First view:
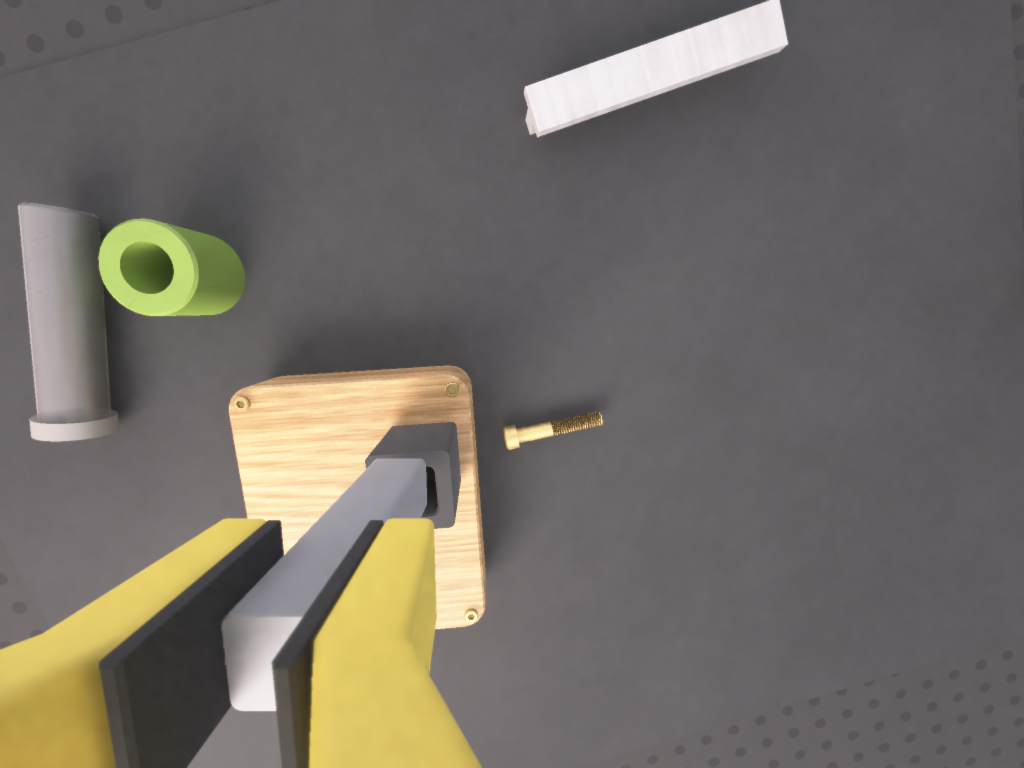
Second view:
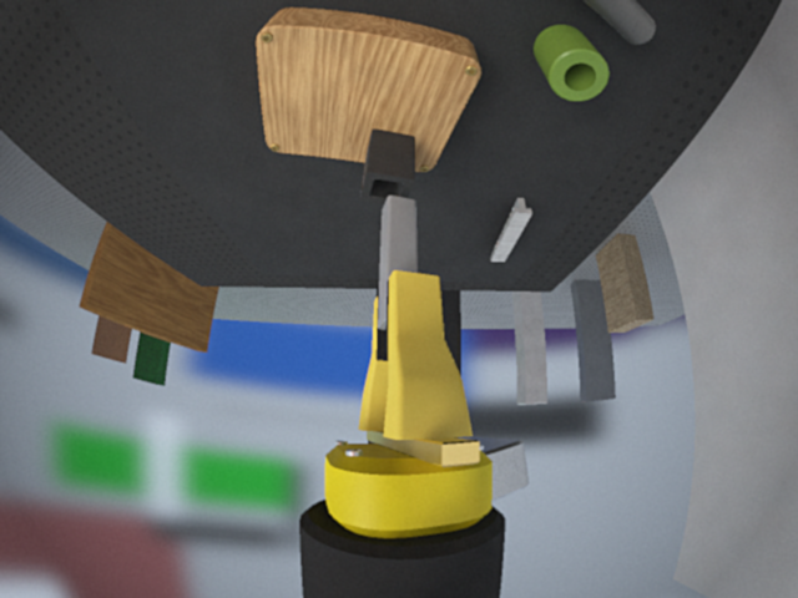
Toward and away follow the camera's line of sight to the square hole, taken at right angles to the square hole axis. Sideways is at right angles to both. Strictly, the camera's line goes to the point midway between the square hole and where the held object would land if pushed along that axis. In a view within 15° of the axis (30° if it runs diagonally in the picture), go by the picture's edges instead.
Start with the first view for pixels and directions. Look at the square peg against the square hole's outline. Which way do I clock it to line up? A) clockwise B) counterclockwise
B
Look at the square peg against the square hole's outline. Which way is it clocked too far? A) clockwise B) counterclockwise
A
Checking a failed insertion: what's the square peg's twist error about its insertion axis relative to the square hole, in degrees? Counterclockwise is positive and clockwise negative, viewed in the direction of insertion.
-3°
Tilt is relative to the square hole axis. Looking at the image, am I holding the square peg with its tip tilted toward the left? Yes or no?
No
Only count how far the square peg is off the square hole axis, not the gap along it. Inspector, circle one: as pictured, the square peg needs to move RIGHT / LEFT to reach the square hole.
Right
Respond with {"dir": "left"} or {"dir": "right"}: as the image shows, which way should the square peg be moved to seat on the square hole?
{"dir": "right"}
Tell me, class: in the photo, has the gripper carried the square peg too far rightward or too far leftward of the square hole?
It has carried it too far leftward.
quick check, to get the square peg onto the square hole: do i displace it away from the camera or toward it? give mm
away from the camera, 5.4 mm
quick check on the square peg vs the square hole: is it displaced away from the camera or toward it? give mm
toward the camera, 5.4 mm
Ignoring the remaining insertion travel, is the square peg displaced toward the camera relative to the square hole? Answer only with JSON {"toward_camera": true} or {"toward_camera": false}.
{"toward_camera": true}
